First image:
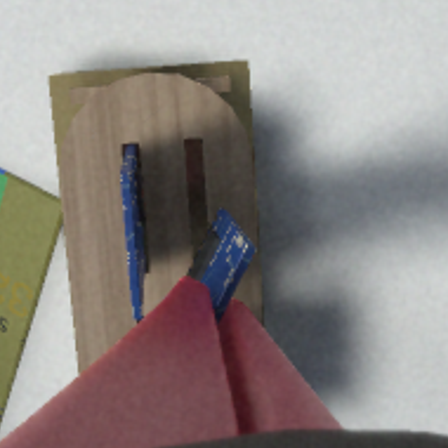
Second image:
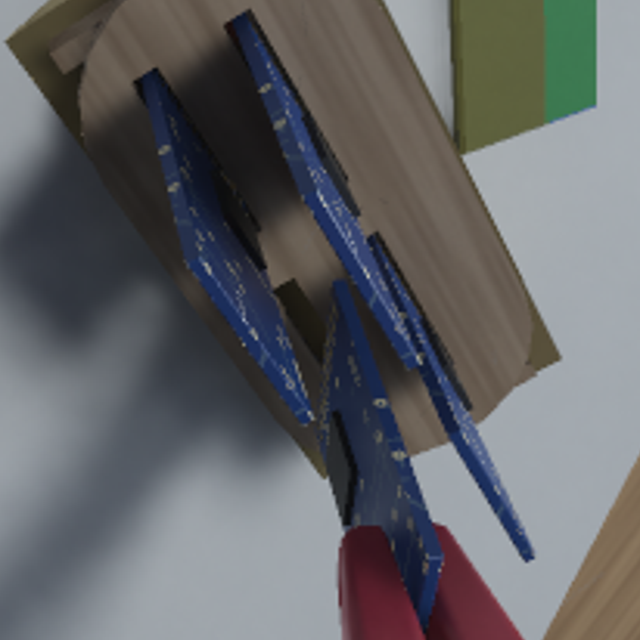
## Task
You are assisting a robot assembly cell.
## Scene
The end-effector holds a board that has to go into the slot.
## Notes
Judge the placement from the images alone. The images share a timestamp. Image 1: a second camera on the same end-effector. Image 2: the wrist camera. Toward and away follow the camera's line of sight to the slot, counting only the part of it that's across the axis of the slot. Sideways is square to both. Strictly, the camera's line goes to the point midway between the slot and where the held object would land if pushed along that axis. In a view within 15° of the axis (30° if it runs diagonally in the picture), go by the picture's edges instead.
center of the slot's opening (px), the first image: (197, 204)
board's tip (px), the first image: (194, 267)
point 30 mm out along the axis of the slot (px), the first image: (204, 231)
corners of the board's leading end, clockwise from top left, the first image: (219, 207), (227, 210), (169, 326), (162, 322)
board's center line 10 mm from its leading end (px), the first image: (197, 276)
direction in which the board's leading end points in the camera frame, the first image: [-0.04, -0.19, 0.98]
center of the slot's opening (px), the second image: (325, 350)
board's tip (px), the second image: (329, 359)
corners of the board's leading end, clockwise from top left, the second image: (332, 279), (345, 278), (327, 430), (315, 431)
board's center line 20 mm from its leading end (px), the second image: (363, 467)
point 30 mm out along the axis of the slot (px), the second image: (377, 493)
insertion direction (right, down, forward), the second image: [-0.11, -0.66, 0.75]
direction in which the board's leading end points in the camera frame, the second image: [-0.10, -0.69, 0.72]
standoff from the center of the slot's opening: 14.3 mm
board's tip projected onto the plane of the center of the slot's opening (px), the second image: (306, 296)
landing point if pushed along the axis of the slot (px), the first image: (191, 252)

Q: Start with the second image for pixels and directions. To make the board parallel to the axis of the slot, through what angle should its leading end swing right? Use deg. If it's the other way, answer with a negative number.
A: -1.4

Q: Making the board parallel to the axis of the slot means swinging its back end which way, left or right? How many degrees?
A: 1.4° right

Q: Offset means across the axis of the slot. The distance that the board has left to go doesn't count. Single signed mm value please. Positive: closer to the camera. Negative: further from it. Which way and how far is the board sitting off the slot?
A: 9.8

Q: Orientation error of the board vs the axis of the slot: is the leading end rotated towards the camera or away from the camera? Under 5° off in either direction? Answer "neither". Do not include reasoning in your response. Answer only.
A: neither

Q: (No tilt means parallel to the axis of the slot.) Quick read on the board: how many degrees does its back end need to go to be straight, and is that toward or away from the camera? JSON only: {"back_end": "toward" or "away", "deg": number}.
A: {"back_end": "toward", "deg": 2.2}

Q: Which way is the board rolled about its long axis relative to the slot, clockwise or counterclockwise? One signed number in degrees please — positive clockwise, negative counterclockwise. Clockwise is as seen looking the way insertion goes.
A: 30.7

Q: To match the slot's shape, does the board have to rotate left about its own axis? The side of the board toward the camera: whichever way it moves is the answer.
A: yes
